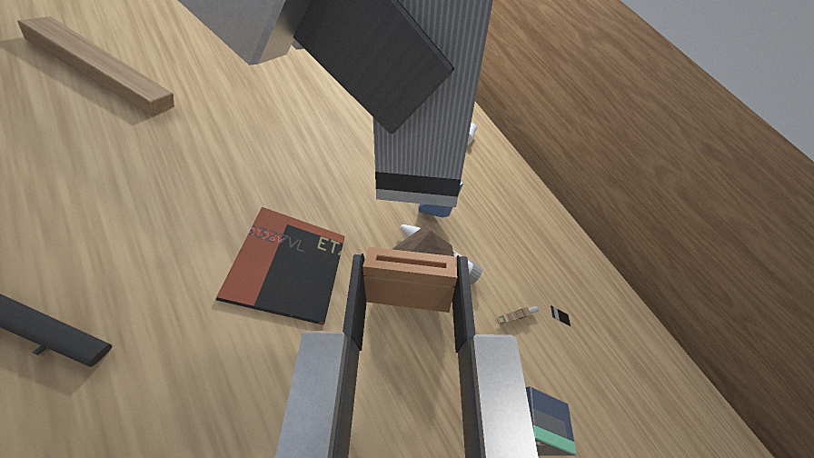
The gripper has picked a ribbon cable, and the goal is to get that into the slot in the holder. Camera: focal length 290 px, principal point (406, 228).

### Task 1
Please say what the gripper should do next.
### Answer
It's lined up and straight, so guide it straight in.
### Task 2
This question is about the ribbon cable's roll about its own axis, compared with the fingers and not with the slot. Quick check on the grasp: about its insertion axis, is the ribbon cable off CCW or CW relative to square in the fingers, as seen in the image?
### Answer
CCW
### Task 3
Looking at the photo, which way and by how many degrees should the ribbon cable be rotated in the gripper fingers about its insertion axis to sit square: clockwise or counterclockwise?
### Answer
clockwise, 7°
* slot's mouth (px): (411, 261)
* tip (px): (415, 202)
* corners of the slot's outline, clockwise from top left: (377, 255), (446, 263), (446, 267), (375, 259)
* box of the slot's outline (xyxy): [375, 255, 446, 267]
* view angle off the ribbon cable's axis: 55 degrees
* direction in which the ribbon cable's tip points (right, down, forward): [-0.03, 0.76, 0.65]
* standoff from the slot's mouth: 28 mm
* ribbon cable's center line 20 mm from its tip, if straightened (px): (419, 143)
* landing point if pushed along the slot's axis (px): (412, 261)
